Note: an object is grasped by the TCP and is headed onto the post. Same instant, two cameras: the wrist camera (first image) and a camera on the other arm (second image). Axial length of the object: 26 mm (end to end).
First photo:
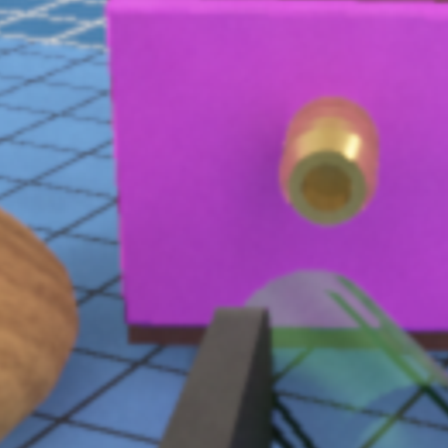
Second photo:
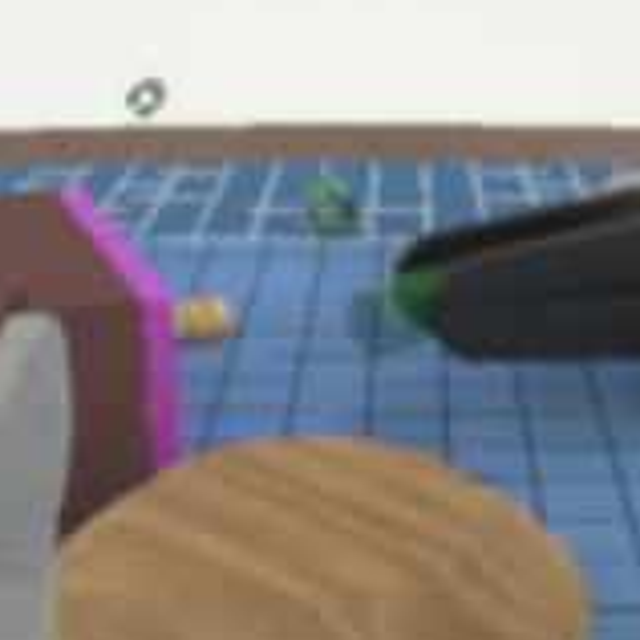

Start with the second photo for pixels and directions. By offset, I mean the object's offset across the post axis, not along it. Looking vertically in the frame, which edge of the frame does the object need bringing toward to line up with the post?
The top edge
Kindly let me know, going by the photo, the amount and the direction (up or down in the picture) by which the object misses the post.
Down, 4.5 mm
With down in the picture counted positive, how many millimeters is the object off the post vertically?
4.5 mm
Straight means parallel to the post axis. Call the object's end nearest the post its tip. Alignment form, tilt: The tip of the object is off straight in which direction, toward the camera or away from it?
The tip is off straight by 19.8° toward the camera.
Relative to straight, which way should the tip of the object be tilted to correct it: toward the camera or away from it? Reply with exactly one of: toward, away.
away
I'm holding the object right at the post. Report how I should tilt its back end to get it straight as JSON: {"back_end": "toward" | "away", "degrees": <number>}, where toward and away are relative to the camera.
{"back_end": "toward", "degrees": 19.8}
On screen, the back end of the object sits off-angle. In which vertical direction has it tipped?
Up
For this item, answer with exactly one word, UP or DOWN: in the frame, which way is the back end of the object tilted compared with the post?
UP
